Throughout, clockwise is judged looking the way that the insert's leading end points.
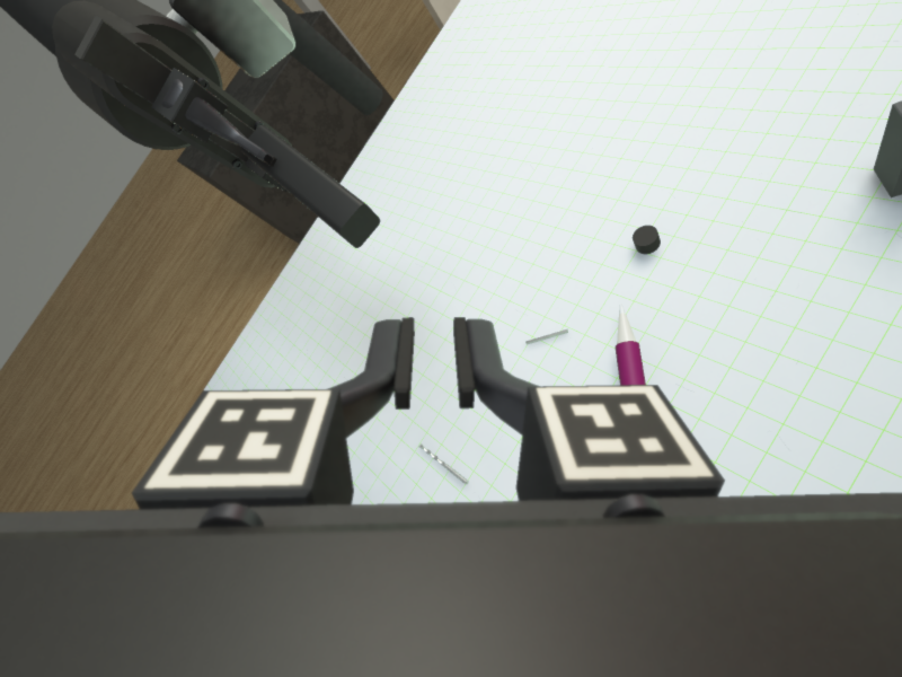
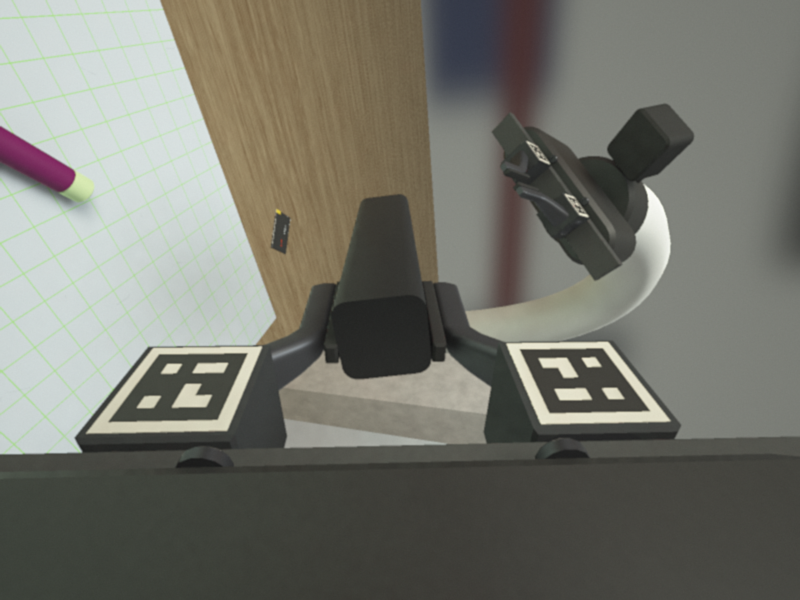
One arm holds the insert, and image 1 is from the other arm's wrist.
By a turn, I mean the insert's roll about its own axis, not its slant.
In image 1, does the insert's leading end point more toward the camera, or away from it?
Toward

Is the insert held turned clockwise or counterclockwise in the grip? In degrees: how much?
Counterclockwise, 7°
